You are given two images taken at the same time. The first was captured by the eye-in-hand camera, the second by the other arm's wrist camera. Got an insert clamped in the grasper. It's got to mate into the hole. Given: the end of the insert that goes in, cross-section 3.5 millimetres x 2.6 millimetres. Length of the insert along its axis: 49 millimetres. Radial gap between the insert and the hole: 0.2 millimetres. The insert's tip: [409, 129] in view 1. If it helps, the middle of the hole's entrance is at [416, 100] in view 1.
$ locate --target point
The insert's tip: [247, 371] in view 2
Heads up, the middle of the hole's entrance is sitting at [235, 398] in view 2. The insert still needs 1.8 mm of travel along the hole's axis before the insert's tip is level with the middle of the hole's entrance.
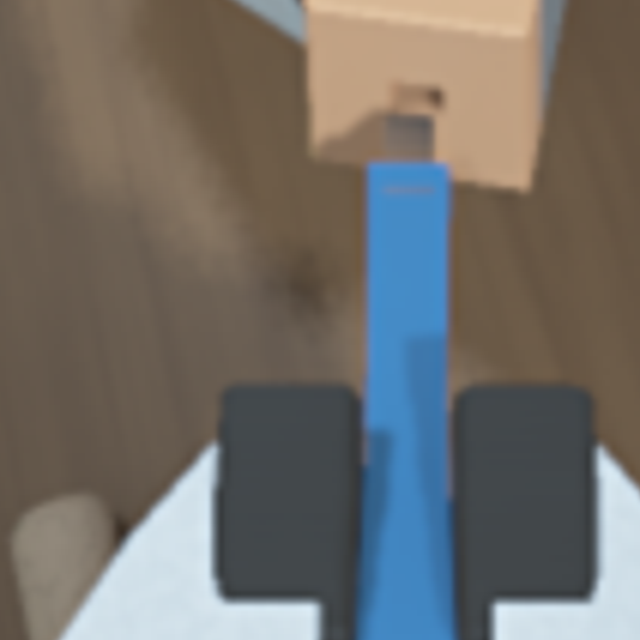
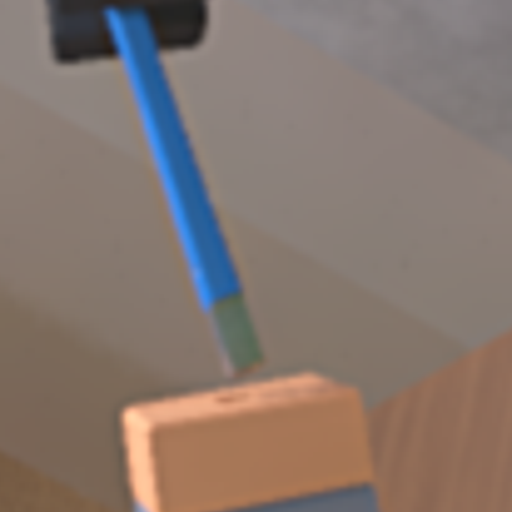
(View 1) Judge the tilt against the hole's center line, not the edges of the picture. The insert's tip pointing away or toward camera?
away

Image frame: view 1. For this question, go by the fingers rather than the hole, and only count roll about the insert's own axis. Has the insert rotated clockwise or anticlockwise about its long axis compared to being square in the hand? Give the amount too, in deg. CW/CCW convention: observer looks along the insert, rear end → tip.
Can't tell exactly from this view: probably between 23° clockwise and 6° anticlockwise. A closer look or another angle would help.

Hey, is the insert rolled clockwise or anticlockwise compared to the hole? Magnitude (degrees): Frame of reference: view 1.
Hard to tell from this view: somewhere between 12° clockwise and 17° anticlockwise. A closer look or another angle would help.

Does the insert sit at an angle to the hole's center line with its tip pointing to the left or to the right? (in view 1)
Left

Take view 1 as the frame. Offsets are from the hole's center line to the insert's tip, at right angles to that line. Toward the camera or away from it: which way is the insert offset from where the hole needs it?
Away
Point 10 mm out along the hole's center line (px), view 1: [388, 208]
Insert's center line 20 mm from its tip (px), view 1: [407, 332]
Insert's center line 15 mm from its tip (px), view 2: [183, 183]
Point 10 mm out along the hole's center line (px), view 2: [216, 262]
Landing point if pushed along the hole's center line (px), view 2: [250, 395]
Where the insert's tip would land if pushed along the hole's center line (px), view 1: [413, 111]

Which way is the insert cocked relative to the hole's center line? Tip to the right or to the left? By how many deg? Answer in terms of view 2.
11° right
